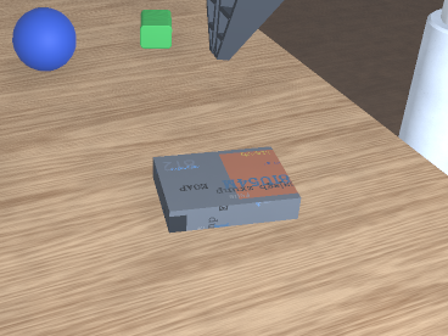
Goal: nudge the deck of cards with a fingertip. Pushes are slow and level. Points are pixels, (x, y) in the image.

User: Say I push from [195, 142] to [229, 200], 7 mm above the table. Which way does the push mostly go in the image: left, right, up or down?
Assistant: down

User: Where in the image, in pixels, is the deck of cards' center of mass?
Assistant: [223, 187]

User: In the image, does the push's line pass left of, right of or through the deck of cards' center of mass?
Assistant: Through it

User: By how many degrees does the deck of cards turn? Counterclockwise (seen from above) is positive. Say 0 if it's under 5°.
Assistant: 0
